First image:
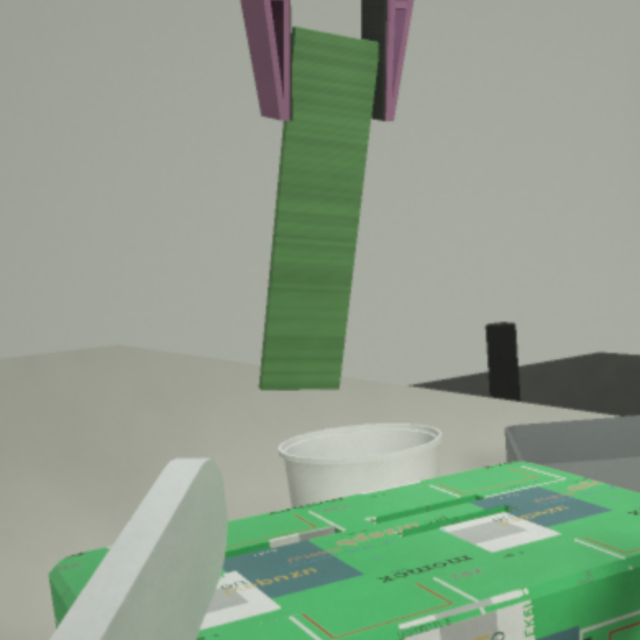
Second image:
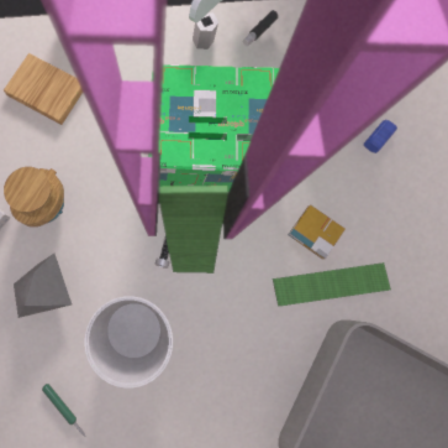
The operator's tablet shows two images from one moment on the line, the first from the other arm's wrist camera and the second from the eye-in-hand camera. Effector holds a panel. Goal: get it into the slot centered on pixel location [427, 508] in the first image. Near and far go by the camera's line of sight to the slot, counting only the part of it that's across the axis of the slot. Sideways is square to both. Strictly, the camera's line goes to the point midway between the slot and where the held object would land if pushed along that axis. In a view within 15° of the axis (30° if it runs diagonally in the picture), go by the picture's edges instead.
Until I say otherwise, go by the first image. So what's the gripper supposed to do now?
Swing the panel's top 11° to the left and 9° further from the camera, pivoting on its bottom. Shift the panel 28.4 mm to the right and 89.4 mm nearer to the camera. Then guide it straight in.
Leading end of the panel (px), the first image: (299, 388)
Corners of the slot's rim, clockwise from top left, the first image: (366, 518), (475, 493), (486, 498), (376, 523)
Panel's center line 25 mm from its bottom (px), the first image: (308, 305)
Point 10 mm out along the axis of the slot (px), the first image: (424, 461)
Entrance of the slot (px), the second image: (207, 136)
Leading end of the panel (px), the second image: (193, 270)
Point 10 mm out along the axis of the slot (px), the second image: (210, 129)
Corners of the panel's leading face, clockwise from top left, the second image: (173, 268), (213, 269), (213, 273), (173, 272)
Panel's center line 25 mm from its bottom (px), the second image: (193, 257)
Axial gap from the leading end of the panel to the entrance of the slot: 14.9 mm
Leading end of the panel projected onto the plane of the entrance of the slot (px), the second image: (190, 272)
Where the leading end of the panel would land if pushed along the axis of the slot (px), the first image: (304, 438)
